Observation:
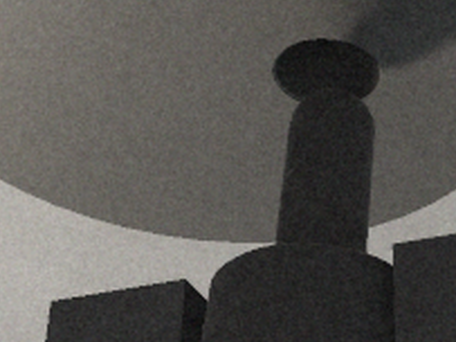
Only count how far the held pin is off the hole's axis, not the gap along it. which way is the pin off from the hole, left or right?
right
